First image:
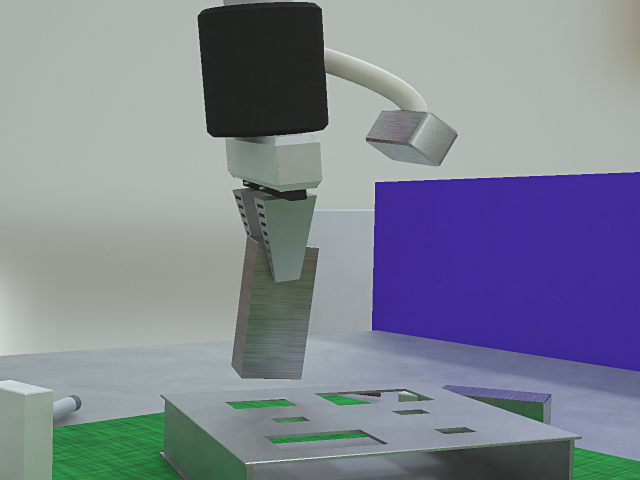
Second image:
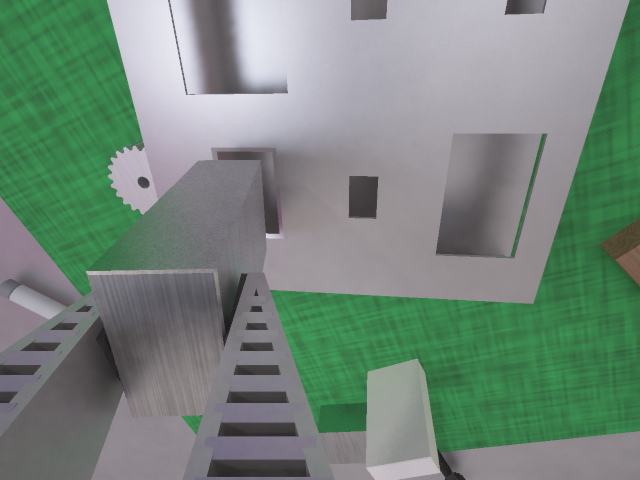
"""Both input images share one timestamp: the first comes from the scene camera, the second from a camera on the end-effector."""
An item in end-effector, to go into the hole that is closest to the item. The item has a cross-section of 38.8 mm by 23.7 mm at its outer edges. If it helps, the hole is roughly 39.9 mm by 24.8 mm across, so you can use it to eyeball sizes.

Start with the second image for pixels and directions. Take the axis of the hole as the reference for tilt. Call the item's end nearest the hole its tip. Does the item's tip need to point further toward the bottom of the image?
No

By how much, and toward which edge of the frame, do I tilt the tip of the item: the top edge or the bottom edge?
3.2° toward the top edge

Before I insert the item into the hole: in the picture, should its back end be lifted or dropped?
Dropped

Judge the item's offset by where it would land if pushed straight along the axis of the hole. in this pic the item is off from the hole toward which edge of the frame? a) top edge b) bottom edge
a

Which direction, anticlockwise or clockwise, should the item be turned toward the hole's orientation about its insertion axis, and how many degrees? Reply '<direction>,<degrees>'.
anticlockwise,1.7

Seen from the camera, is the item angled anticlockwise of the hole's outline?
No

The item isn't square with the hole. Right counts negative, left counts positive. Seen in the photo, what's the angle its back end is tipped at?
-9.5°

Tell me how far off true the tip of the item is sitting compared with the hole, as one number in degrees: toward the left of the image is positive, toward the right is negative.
9.5°
